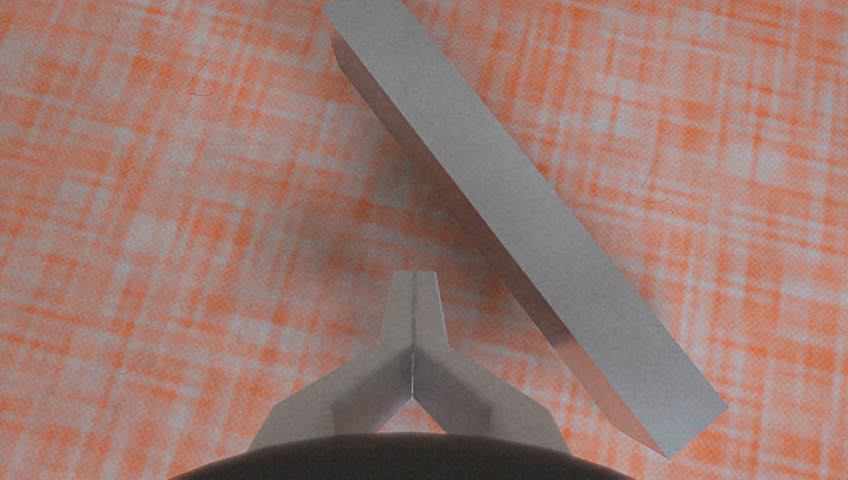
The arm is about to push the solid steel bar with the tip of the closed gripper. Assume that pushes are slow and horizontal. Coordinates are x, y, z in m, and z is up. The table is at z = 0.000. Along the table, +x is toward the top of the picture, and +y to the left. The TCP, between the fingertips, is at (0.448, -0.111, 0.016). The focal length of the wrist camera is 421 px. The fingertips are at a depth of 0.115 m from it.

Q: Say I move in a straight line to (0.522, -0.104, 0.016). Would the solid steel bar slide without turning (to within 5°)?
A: No.
